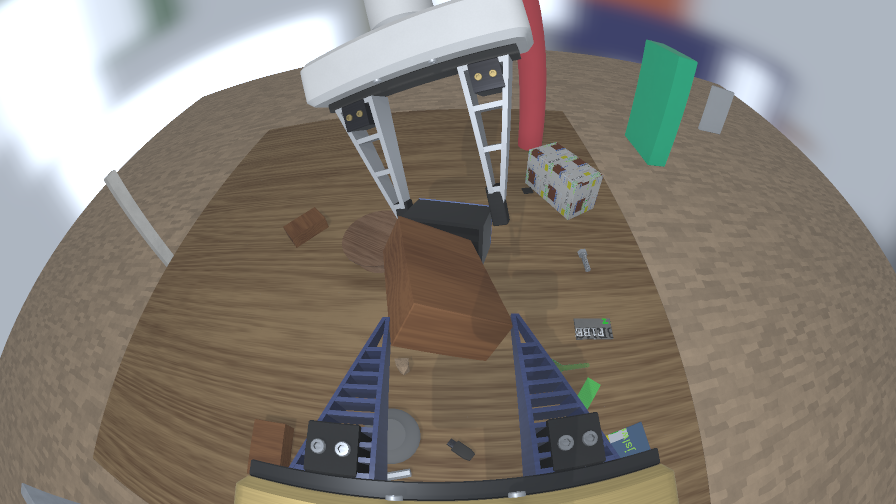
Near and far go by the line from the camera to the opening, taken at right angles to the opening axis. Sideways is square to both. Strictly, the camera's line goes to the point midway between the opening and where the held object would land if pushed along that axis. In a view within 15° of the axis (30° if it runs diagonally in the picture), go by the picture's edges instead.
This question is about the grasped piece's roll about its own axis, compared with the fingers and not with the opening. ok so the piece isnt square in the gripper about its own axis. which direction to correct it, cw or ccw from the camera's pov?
ccw

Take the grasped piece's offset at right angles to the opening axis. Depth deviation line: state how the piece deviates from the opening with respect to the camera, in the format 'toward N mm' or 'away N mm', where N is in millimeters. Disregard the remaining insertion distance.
toward 4.5 mm

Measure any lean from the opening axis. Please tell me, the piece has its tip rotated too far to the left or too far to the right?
Too far to the left.

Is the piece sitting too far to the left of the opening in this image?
Yes

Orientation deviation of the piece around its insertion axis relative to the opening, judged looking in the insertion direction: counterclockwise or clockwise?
clockwise

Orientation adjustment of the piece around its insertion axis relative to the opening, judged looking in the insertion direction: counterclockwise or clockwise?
counterclockwise
